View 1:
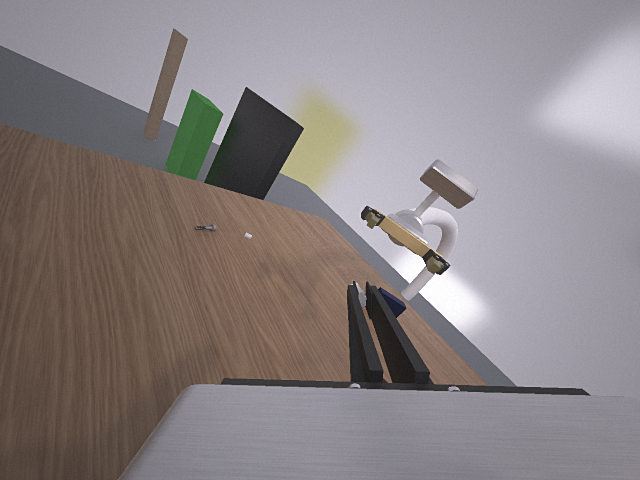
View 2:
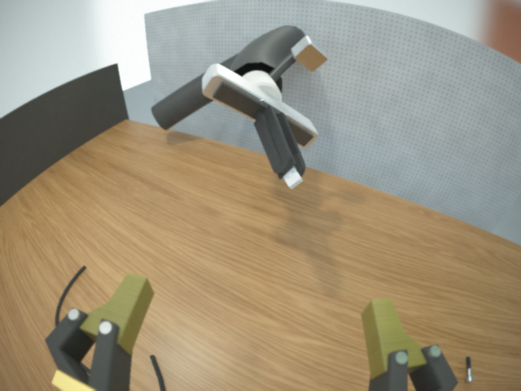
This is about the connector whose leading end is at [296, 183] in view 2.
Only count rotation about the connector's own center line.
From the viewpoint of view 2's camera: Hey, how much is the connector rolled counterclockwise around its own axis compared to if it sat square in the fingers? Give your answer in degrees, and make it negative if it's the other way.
-17
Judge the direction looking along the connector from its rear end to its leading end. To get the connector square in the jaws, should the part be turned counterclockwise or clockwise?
clockwise
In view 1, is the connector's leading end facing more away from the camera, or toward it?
away
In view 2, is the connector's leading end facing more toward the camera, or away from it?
toward
